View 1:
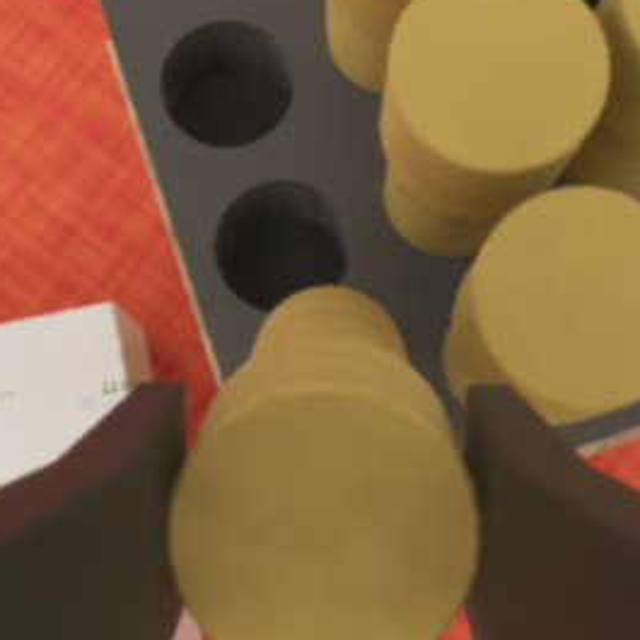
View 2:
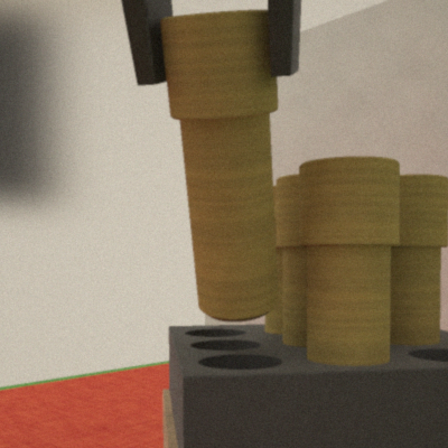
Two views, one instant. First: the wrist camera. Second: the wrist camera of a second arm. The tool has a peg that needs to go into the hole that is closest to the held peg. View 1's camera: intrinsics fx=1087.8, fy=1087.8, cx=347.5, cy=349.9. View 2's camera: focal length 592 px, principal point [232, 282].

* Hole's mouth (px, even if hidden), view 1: [340, 415]
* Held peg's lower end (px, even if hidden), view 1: [329, 358]
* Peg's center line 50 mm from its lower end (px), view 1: [326, 445]
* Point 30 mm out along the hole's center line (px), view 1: [341, 399]
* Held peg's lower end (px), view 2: [238, 307]
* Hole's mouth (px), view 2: [240, 361]
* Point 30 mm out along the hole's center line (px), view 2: [240, 257]
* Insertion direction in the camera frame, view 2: [0.00, 1.00, 0.05]
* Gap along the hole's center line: 15 mm
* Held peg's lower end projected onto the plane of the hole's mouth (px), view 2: [239, 356]
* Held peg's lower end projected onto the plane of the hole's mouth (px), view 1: [329, 369]

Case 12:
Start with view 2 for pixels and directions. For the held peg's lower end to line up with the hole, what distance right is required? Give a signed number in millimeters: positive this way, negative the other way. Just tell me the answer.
0

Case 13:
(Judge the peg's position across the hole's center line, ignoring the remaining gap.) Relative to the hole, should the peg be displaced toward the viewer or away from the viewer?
Toward the viewer

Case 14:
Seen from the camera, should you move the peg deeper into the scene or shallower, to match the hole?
Shallower

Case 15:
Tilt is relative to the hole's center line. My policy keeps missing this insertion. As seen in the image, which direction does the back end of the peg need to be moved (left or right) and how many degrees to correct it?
Right, 4 degrees

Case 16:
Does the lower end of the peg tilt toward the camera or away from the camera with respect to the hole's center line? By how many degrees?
Away, 19 deg

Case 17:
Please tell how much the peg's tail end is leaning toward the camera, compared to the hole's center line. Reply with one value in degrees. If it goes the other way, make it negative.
19

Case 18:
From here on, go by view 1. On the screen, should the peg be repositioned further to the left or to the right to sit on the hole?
It should be repositioned further to the right.

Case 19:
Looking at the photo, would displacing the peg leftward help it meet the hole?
No
